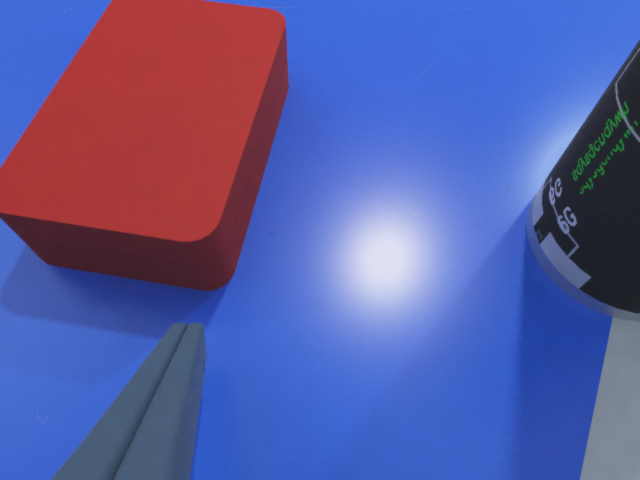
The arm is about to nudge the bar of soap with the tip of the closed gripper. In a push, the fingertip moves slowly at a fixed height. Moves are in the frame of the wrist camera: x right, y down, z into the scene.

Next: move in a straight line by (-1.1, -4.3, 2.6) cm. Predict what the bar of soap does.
It slides along with almost no turn.

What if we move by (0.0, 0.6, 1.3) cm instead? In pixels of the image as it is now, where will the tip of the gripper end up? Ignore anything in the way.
(204, 350)

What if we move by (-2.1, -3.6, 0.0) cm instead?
(104, 185)

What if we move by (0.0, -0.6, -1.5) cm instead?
(170, 323)

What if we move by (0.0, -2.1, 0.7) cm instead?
(197, 250)

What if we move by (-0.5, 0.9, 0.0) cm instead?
(170, 378)
